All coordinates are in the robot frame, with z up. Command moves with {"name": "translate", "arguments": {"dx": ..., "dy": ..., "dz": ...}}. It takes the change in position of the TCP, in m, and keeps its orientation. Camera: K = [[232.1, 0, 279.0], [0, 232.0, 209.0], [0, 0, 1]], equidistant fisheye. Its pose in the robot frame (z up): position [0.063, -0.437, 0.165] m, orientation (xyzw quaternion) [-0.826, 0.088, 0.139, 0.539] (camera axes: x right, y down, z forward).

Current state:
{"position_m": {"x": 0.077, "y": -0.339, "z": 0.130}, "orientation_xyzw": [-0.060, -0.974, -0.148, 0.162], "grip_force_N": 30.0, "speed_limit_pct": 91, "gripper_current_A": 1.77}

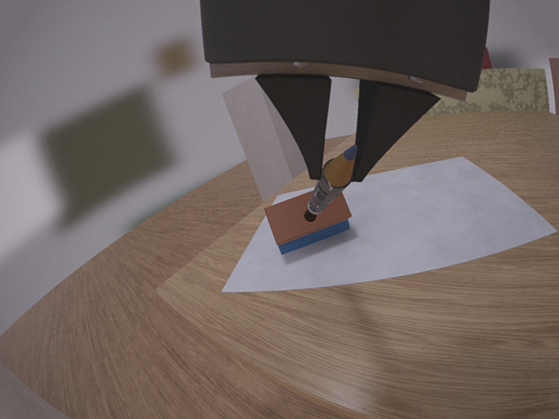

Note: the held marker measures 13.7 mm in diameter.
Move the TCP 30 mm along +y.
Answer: {"name": "translate", "arguments": {"dx": 0.000, "dy": 0.030, "dz": 0.000}}
